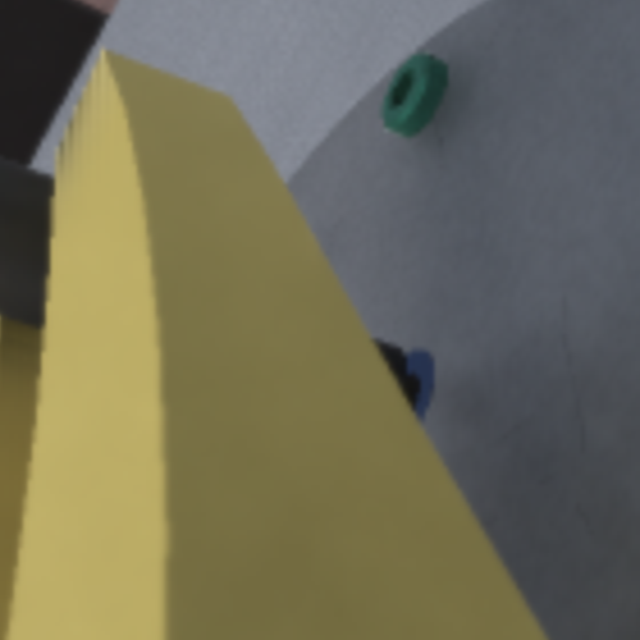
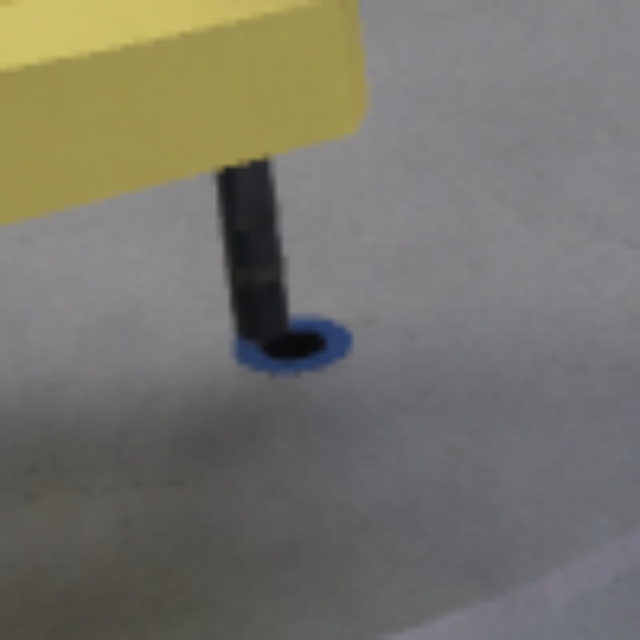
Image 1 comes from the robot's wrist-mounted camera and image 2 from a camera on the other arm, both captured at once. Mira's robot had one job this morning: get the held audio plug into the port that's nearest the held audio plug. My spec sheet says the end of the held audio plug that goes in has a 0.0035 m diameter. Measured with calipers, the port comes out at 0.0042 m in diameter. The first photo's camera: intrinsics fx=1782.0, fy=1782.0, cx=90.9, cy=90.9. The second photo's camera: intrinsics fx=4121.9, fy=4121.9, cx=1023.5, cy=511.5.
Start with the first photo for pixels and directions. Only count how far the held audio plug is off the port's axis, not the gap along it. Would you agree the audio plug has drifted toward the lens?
Yes
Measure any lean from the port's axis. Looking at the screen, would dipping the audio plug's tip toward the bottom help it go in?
Yes
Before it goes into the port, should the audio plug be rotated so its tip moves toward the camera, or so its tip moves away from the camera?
It should be rotated so its tip moves away from the camera.
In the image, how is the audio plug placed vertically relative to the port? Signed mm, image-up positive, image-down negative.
+1.5 mm
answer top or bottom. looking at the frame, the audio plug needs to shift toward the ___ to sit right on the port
bottom
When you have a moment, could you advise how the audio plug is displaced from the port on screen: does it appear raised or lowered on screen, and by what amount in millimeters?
Raised, 1.5 mm
